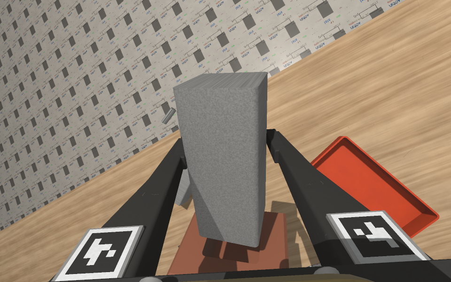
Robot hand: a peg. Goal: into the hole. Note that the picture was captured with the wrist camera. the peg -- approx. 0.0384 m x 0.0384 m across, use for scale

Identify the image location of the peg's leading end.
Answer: [234, 218]

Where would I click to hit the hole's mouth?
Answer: [234, 235]

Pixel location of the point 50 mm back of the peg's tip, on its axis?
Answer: [229, 155]

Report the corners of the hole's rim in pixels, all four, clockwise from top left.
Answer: [215, 213], [262, 218], [258, 264], [201, 255]

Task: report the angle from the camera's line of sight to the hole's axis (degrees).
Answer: 40 degrees

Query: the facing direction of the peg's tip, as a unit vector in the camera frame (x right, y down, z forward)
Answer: [0.07, 0.89, 0.44]

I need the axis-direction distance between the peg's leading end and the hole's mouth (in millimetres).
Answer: 19.7 mm

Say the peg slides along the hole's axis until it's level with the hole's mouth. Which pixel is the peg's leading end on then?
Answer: [235, 237]

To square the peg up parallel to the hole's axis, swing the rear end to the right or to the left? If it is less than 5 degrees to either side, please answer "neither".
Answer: neither

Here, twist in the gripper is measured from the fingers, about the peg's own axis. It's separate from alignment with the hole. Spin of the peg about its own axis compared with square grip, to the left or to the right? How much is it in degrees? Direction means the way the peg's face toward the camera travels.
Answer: Left, 17 degrees

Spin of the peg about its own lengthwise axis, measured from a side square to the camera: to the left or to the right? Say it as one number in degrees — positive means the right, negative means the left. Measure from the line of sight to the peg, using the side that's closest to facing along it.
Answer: -17

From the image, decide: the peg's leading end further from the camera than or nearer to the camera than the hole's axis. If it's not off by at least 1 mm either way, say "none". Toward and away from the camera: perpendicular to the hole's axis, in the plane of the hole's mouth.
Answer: Nearer

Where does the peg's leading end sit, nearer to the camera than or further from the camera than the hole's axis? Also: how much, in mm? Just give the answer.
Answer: Nearer, 2.2 mm

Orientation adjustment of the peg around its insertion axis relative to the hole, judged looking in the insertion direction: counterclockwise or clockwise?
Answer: counterclockwise

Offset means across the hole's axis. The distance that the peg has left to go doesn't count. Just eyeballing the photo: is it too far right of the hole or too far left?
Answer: It's too far right.

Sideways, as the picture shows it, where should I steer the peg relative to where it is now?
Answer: Further left
